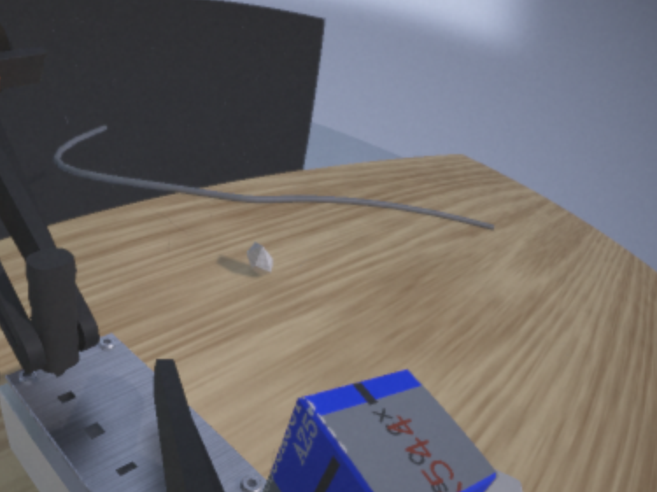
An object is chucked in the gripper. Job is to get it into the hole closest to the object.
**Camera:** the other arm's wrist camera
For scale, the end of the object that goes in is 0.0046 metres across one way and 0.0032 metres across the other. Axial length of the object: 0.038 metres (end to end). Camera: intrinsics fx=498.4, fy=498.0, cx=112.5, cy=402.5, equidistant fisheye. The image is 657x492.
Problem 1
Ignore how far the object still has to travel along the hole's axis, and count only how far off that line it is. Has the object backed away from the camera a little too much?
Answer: Yes
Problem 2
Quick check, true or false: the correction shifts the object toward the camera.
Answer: True
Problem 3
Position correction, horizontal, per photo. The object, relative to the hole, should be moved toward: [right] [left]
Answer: Right
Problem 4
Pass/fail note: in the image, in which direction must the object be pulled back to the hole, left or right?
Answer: Right
